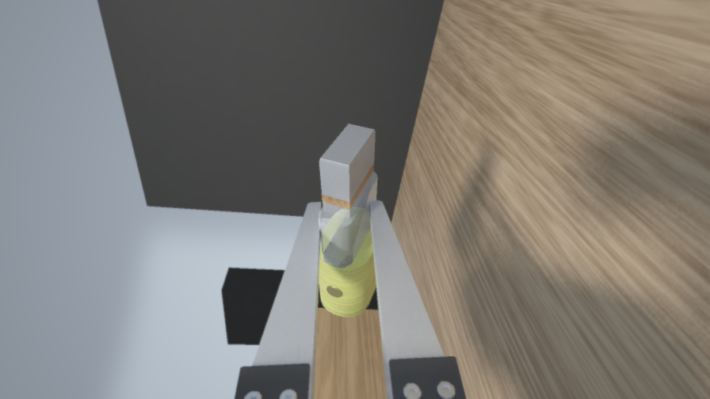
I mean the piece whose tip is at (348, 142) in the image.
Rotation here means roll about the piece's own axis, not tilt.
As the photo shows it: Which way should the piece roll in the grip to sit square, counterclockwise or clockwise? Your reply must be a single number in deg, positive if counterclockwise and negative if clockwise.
25
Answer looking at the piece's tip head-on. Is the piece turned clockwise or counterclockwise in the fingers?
clockwise
